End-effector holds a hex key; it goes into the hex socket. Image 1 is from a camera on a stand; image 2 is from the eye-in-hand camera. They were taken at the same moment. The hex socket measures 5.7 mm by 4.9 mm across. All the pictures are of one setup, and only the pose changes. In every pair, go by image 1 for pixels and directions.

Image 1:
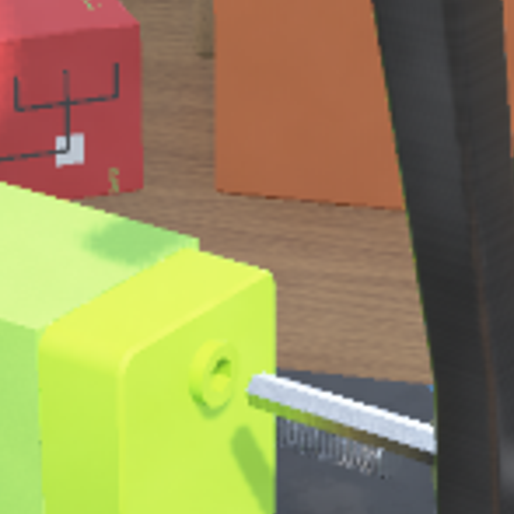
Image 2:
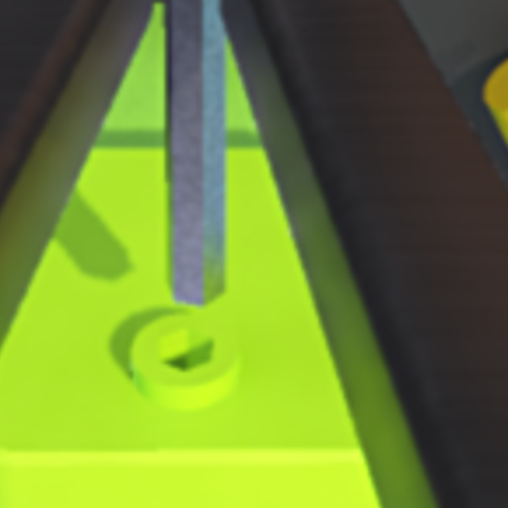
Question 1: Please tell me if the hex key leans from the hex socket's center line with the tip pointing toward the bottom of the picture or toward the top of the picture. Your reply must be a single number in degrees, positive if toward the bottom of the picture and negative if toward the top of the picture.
0
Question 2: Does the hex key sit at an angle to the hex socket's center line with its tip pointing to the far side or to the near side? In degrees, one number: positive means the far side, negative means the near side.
1
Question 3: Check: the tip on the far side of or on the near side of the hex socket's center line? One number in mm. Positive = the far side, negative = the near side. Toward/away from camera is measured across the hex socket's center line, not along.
-1.1
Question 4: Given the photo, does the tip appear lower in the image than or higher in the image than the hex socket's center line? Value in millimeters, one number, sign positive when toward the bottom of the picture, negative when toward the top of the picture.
0.4

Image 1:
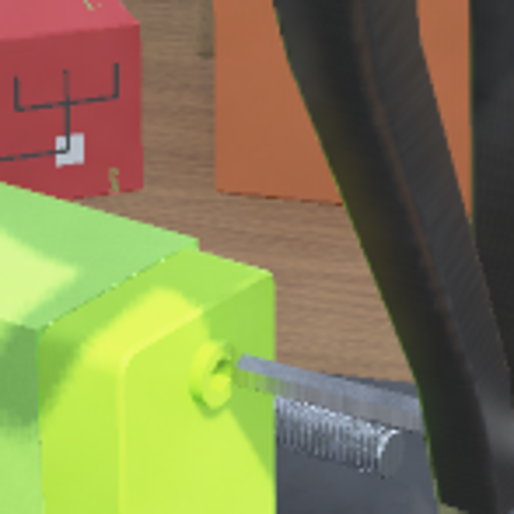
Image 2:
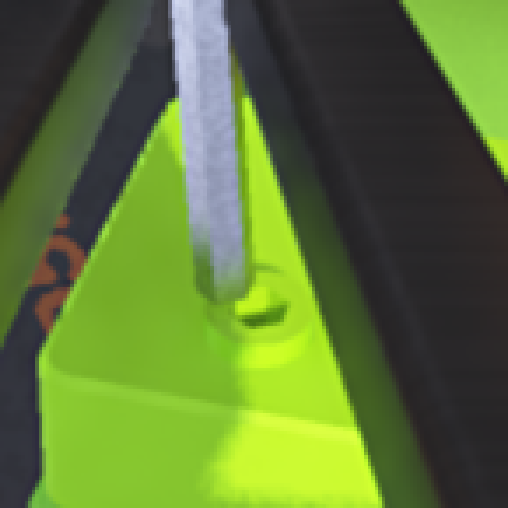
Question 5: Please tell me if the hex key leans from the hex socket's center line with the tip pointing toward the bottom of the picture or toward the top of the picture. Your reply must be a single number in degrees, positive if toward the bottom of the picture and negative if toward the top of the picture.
2
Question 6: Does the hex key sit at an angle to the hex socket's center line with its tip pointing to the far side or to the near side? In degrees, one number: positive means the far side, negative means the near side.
-3
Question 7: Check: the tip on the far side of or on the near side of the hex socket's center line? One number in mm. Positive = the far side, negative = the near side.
2.6
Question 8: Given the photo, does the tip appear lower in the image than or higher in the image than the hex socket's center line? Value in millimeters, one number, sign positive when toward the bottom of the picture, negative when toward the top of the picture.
-1.6

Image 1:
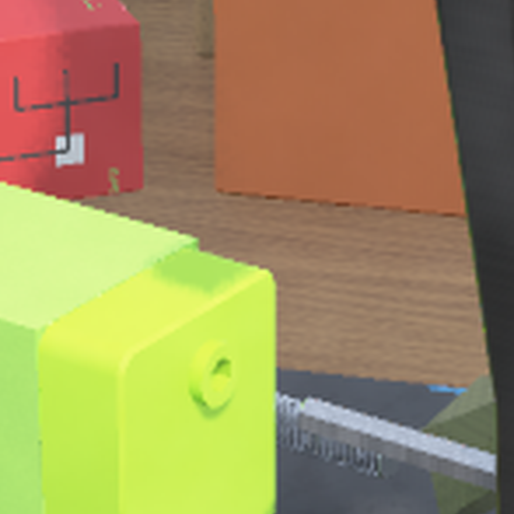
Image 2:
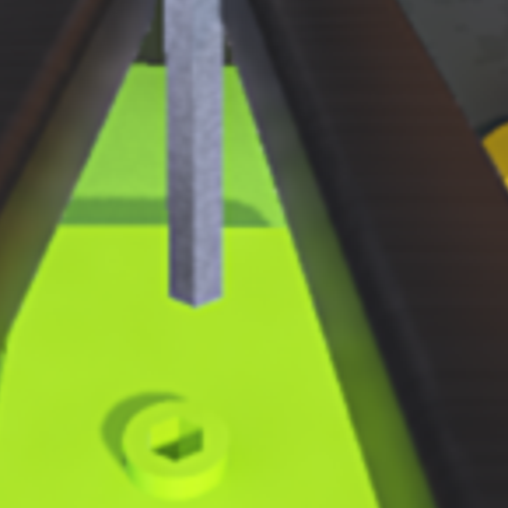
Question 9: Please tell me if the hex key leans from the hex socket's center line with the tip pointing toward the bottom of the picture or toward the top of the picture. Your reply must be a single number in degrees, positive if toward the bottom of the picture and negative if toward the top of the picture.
0
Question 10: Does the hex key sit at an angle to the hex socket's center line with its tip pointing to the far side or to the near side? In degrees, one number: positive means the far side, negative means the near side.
0
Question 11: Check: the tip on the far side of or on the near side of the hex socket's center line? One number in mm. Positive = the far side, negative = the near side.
-1.1
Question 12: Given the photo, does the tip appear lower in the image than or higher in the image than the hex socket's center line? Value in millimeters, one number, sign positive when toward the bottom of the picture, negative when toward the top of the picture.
1.6

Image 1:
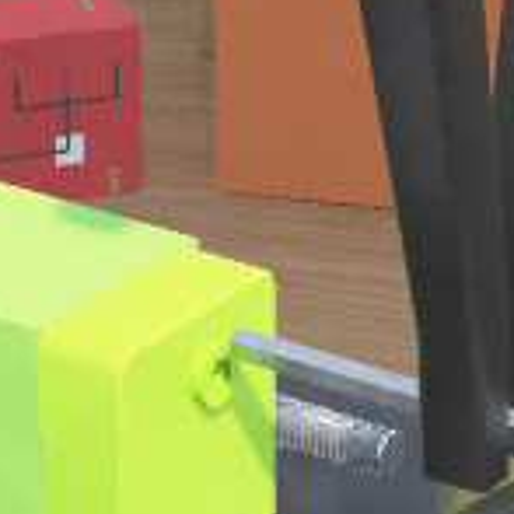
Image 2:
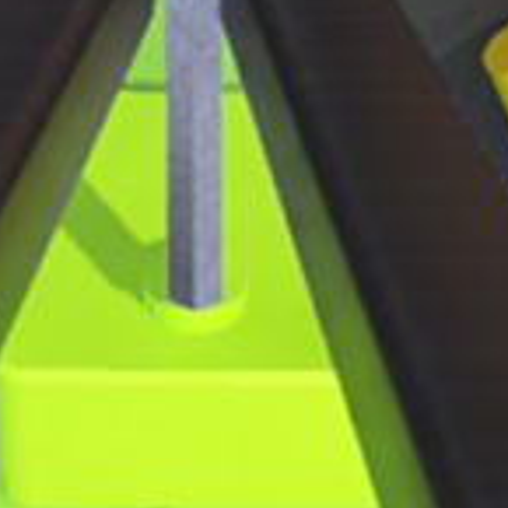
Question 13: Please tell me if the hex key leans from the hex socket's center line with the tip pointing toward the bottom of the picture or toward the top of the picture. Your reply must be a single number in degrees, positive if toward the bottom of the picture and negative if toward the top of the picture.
0
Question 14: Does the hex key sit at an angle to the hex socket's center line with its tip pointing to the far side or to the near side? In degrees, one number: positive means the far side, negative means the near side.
0
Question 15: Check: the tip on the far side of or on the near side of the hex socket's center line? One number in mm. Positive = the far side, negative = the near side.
-3.3
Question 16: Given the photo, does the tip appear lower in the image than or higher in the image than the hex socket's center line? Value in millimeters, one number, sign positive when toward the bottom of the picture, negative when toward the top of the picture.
-5.2

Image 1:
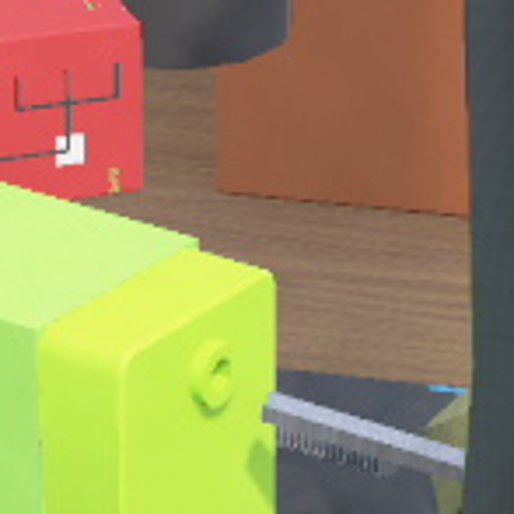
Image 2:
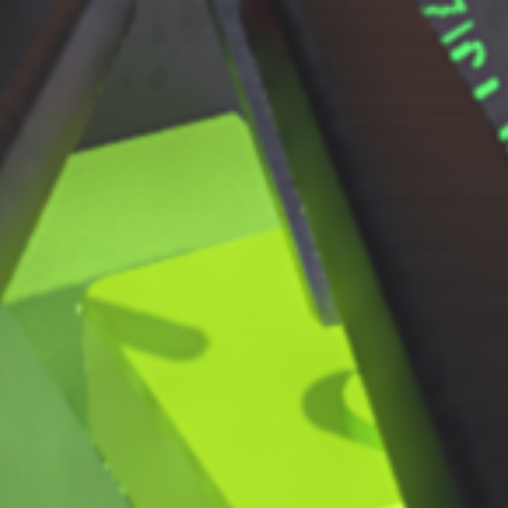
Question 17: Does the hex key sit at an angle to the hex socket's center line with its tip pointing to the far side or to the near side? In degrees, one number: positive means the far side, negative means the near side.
-14
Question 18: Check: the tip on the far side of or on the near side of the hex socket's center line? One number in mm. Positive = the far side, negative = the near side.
4.9
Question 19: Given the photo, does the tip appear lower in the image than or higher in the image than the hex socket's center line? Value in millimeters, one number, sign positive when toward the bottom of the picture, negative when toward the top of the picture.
2.4

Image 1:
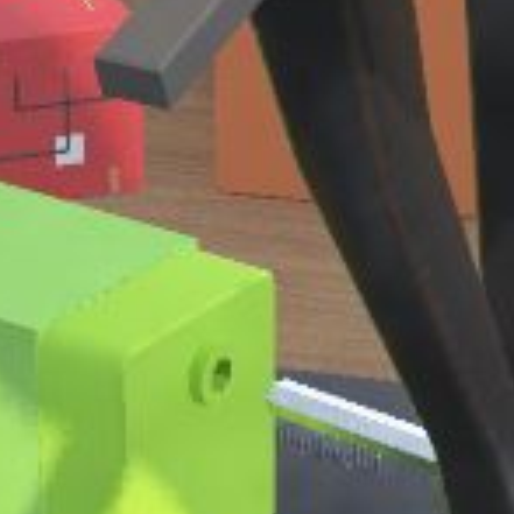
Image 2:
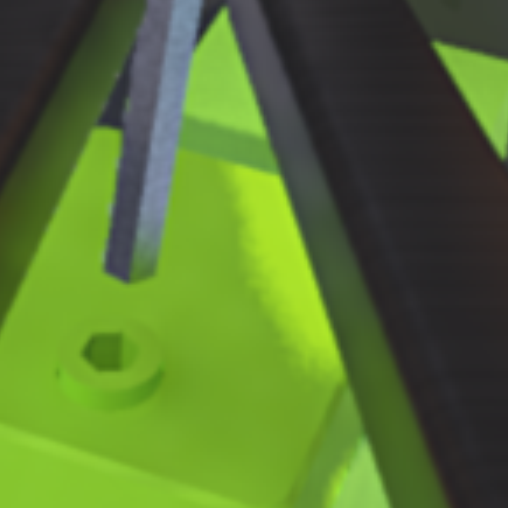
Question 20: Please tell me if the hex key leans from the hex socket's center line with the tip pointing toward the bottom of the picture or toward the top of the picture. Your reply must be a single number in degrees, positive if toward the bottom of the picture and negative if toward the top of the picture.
-2
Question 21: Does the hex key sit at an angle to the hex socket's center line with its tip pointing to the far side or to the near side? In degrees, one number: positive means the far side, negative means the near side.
5
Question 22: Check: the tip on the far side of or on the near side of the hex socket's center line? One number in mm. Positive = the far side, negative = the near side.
-1.5
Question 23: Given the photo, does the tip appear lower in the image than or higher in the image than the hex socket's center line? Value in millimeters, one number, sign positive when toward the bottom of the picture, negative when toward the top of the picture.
0.5
